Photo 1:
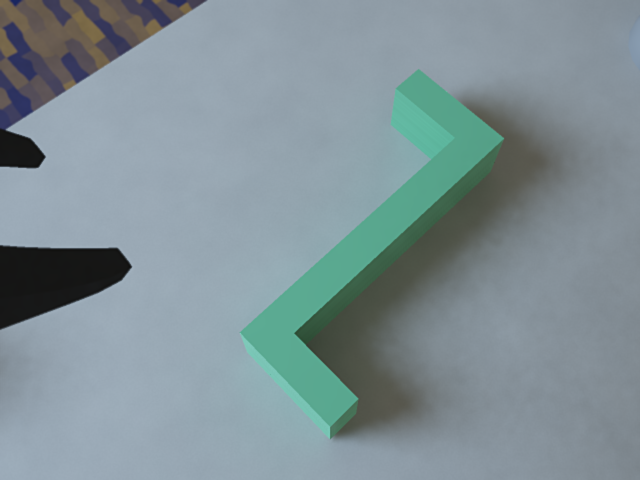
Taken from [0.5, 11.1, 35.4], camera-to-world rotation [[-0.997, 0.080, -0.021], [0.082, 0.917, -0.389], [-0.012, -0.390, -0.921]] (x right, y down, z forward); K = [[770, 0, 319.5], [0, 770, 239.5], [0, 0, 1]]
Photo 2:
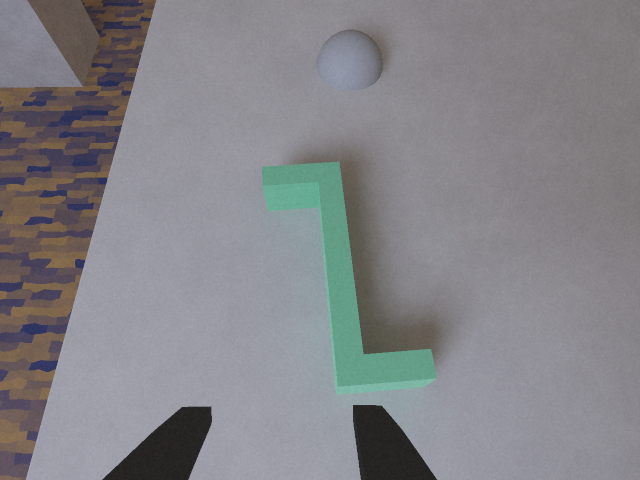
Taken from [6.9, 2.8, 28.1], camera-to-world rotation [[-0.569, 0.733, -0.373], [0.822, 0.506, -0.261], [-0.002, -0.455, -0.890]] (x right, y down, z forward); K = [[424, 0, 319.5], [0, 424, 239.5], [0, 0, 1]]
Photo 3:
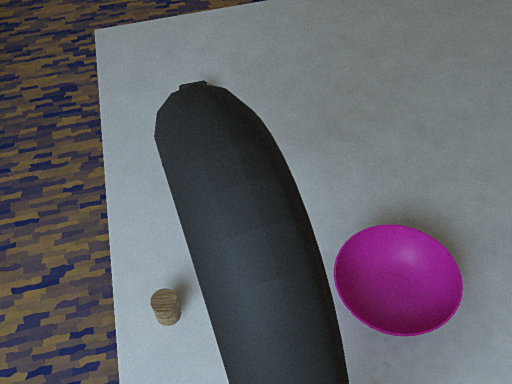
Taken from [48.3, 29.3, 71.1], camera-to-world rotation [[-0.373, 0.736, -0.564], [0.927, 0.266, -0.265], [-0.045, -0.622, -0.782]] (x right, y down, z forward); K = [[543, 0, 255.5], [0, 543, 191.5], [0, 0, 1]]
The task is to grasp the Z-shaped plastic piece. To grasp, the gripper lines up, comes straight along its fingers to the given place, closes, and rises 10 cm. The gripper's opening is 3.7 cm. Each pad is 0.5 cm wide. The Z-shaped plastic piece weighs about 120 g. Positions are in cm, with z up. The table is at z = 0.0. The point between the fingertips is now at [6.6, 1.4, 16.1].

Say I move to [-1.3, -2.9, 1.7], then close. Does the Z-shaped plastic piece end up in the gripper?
No.

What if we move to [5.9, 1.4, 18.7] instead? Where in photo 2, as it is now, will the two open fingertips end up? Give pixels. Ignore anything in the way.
[206, 373] and [379, 371]

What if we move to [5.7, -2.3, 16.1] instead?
[139, 306] and [265, 305]

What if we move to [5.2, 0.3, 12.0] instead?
[241, 372] and [342, 371]

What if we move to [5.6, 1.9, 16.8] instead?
[248, 385] and [393, 383]
